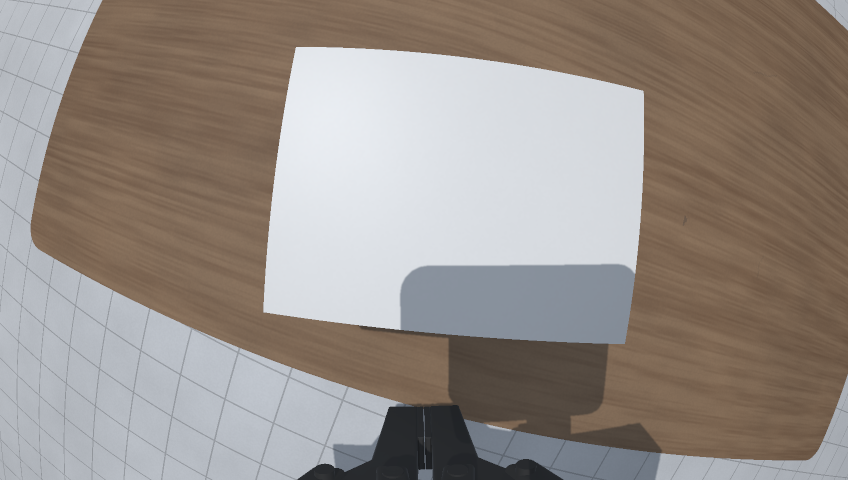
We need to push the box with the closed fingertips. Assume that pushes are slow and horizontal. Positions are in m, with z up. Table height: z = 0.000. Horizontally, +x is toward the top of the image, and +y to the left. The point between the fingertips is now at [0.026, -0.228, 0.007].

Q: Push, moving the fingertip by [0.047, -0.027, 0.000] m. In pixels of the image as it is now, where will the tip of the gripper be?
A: [512, 274]

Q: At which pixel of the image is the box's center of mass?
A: [453, 202]

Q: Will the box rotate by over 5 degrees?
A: Yes

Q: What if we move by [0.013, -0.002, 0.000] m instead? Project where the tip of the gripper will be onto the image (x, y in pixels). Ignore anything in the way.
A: [431, 383]

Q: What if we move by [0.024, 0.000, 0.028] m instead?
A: [425, 380]
